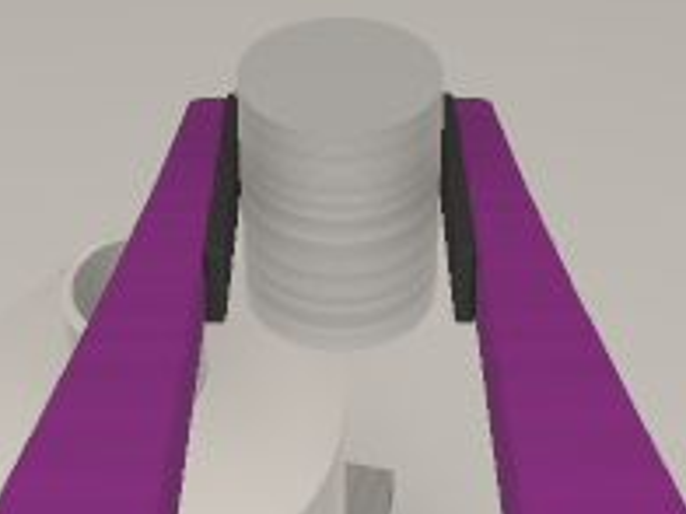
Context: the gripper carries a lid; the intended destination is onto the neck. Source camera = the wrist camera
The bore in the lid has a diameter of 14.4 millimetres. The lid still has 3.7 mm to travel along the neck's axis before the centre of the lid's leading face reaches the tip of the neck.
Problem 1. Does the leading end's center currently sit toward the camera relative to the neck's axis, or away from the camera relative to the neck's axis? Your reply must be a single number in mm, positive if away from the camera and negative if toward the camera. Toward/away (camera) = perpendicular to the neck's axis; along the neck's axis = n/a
-5.0

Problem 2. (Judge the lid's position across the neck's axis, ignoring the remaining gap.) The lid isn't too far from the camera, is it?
No, it isn't.

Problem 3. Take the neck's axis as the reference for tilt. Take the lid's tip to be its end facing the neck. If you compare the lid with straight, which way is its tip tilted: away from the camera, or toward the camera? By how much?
Toward the camera, 11 degrees

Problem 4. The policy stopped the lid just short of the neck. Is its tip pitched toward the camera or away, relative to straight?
Its tip is pitched toward the camera.
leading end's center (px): (340, 285)
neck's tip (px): (129, 284)
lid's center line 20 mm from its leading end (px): (340, 112)
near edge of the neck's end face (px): (130, 343)
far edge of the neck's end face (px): (128, 229)
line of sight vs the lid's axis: 48°
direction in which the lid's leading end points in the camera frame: [0.00, 0.87, 0.50]
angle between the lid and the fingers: 79°
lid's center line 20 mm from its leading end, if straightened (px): (341, 143)
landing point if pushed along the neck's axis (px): (340, 309)
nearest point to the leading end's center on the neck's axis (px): (126, 260)
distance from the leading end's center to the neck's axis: 20.7 mm
